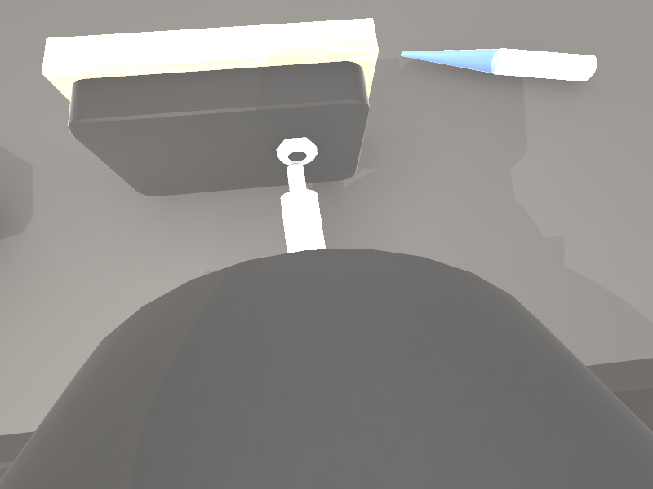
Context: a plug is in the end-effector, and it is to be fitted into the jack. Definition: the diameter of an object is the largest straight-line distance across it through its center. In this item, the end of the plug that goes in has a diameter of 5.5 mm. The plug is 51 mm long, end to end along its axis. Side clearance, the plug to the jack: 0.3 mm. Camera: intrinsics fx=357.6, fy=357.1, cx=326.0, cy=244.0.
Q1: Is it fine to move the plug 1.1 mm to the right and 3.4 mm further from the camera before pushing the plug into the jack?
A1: Not yet. That move goes the wrong way. Swing the plug's rear end 2° to the left and 2° nearer to the camera, pivoting on its tip. Move the plug 1.1 mm to the right and 3.4 mm nearer to the camera. Then guide it straight in.
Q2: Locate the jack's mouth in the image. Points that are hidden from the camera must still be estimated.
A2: [297, 156]
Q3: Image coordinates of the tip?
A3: [294, 165]
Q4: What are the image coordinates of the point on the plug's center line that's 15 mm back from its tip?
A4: [300, 208]
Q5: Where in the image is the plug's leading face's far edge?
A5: [295, 168]
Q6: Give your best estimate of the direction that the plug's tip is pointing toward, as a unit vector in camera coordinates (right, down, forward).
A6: [-0.15, -0.96, 0.23]
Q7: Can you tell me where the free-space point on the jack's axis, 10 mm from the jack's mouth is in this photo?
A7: [300, 184]
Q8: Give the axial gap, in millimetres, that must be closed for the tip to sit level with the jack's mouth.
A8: 1.4 mm
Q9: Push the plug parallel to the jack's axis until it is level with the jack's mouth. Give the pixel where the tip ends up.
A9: [294, 162]
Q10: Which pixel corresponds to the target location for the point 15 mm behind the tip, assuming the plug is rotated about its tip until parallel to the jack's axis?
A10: [298, 208]
